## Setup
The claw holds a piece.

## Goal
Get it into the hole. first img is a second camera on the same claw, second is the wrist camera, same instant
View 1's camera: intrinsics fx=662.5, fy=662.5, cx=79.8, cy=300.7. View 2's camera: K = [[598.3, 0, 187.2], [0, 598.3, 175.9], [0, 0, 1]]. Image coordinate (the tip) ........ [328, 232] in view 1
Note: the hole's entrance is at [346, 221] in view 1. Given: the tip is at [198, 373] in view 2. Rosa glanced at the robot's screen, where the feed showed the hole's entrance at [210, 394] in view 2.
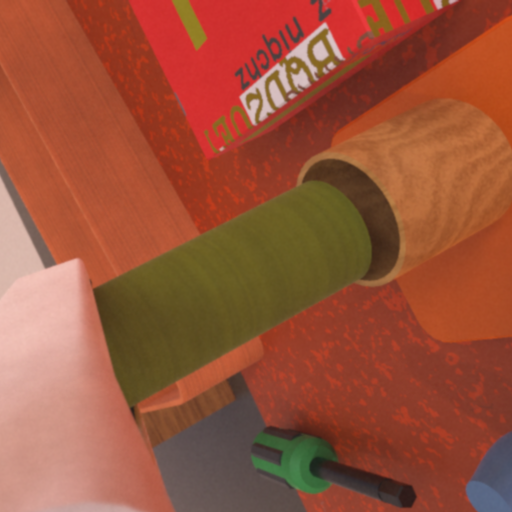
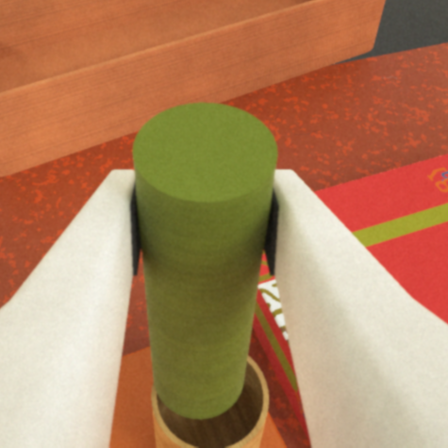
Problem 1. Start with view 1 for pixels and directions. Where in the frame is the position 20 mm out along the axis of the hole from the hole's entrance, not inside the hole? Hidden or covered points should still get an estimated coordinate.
[278, 257]

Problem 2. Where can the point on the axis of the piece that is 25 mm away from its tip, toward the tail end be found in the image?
[245, 276]

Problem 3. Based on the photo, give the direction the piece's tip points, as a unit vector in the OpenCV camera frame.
[0.87, -0.44, 0.24]

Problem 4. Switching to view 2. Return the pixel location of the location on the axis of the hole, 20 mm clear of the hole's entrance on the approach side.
[212, 361]

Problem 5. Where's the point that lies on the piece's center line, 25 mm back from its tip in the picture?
[199, 330]

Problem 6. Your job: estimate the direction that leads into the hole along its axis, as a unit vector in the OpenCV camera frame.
[0.00, 0.70, 0.72]

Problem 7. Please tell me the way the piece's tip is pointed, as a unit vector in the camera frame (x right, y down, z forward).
[0.00, 0.70, 0.72]

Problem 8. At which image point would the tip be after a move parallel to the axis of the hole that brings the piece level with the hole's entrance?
[198, 375]

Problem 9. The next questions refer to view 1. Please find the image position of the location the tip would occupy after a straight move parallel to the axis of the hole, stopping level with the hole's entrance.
[331, 230]

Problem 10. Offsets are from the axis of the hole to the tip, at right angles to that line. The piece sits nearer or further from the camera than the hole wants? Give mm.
Further, 6.7 mm.

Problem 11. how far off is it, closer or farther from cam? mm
farther, 6.7 mm
